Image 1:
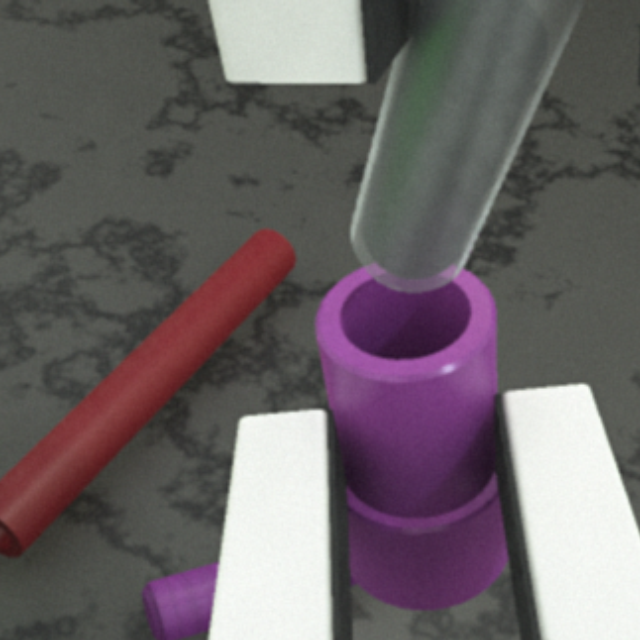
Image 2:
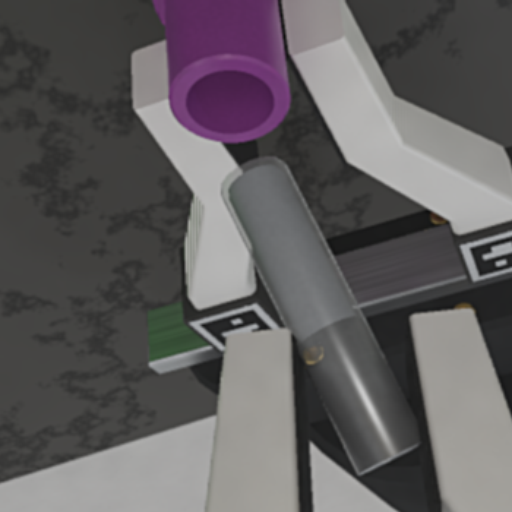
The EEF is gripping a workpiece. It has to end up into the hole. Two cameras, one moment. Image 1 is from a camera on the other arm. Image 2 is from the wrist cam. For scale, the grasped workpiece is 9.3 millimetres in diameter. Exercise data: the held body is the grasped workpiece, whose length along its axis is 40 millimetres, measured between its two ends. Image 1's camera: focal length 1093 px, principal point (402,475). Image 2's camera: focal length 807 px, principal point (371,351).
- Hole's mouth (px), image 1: (405,313)
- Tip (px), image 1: (407,245)
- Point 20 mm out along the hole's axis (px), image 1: (385,107)
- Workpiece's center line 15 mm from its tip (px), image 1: (452,119)
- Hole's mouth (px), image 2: (230,103)
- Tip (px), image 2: (251,175)
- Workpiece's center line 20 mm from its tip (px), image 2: (319,311)
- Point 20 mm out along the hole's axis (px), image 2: (241,229)
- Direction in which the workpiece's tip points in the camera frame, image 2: [-0.45, -0.88, 0.16]
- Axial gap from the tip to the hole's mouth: 9.9 mm
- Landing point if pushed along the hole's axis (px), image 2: (245,117)
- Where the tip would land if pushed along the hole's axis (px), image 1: (415,337)

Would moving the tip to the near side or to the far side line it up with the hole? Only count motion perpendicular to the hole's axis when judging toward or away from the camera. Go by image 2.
Near side

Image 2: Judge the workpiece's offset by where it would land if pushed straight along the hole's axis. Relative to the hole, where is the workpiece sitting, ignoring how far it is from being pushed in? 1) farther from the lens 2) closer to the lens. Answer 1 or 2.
1

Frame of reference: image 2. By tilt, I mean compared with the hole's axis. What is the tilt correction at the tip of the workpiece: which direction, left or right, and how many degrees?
Right, 19.7°

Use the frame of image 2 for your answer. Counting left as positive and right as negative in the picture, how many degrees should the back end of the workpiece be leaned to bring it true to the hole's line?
19.7°

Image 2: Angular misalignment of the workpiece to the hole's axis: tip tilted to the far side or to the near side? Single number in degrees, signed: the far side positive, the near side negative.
-13.5

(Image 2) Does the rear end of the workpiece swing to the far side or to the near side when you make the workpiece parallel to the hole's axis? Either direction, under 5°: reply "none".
Near side

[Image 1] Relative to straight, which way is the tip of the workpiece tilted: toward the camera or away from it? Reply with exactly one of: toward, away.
away

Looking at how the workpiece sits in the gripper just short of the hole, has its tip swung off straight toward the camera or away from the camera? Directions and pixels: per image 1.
Its tip has swung 19.5° away from the camera.

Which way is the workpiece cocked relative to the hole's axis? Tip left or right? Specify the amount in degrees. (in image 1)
13.7° left
